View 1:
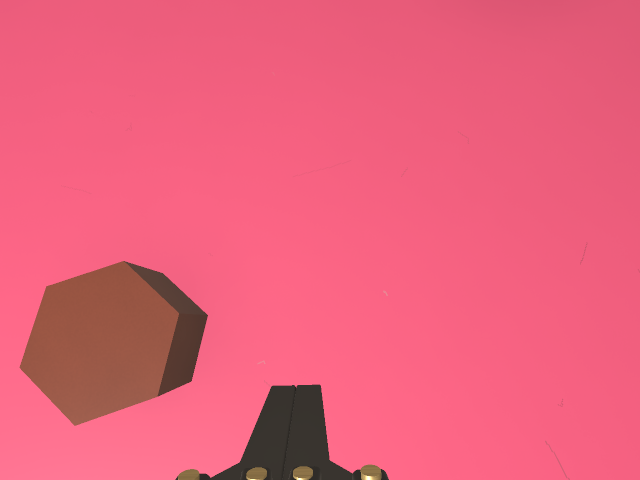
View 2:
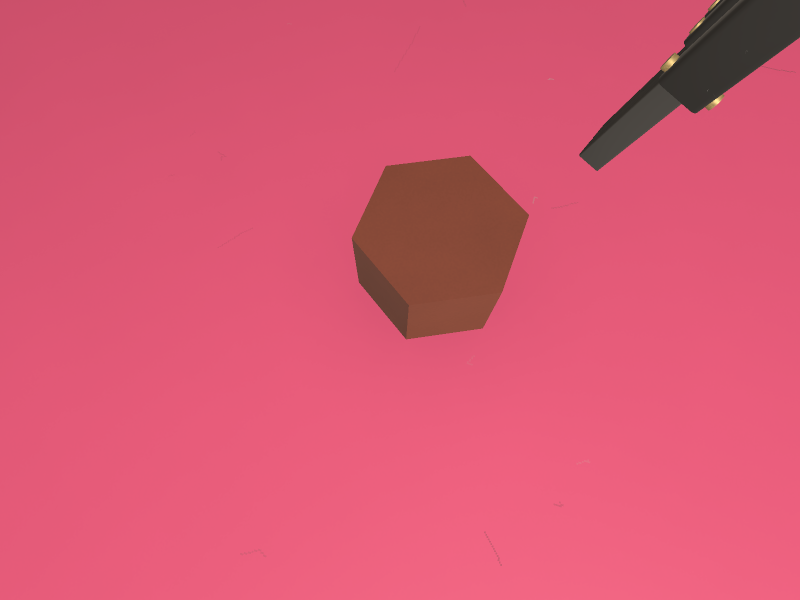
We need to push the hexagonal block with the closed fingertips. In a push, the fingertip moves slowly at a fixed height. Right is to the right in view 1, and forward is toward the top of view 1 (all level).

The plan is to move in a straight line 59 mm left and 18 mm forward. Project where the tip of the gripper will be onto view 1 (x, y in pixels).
(140, 348)

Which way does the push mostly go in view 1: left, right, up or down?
left

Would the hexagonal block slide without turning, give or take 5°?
Yes.

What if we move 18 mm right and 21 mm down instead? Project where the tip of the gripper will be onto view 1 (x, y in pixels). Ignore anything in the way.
(343, 388)

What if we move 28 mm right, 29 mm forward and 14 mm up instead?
(375, 317)

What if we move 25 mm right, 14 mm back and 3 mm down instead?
(362, 436)

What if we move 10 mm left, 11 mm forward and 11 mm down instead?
(272, 363)
